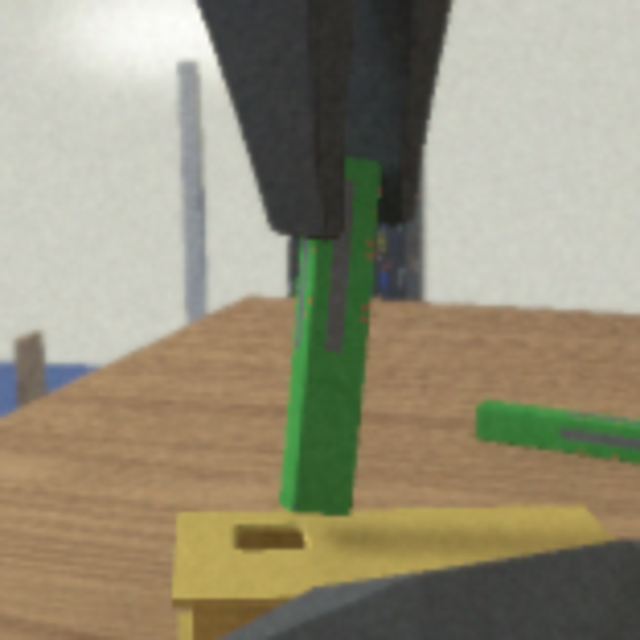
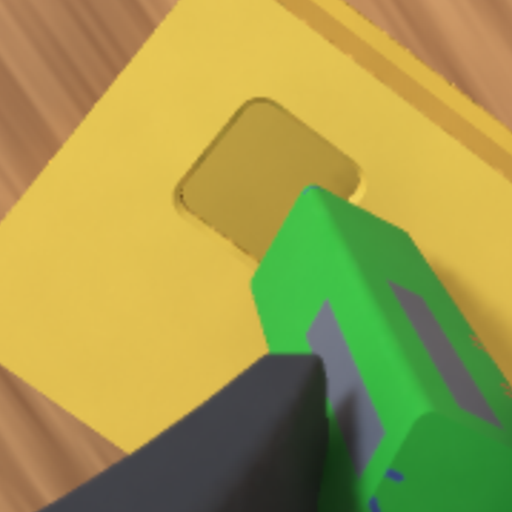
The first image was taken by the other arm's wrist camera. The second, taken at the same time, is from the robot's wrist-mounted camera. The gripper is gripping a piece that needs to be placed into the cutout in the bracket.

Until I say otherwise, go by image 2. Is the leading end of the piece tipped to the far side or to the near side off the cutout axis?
far side

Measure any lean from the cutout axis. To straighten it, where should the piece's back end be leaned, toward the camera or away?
It should be leaned away from the camera.

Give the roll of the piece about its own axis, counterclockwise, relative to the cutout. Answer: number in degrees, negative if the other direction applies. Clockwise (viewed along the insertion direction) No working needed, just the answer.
+8

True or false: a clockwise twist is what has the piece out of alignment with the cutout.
False

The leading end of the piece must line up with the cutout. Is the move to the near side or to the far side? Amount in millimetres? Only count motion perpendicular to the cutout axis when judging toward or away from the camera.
near side, 4.0 mm

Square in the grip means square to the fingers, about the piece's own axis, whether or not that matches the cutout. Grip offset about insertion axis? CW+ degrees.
+31°

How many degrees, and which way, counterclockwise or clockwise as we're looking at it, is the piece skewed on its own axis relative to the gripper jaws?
31 degrees clockwise

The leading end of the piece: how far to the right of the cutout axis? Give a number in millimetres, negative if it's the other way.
+7.6

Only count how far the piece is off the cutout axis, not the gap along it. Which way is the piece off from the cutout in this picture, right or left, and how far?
Right, 7.6 mm
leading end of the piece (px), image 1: [314, 509]
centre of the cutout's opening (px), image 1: [270, 536]
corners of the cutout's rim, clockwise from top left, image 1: [234, 525], [302, 524], [308, 548], [236, 549]
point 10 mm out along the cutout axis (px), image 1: [270, 488]
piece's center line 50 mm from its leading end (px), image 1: [336, 254]
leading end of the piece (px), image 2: [330, 262]
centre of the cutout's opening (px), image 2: [270, 190]
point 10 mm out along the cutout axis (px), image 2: [260, 219]
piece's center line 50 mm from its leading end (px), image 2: [412, 433]
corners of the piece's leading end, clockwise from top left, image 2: [307, 180], [414, 235], [353, 342], [245, 289]
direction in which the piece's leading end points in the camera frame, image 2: [-0.26, -0.12, 0.96]
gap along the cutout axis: 5.7 mm
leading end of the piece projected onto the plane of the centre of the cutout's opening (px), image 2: [334, 244]
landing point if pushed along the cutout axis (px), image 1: [313, 536]

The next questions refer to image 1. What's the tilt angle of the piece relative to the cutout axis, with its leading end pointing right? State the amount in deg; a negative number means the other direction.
-5

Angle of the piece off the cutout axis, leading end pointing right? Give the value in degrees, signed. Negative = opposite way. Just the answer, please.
-5
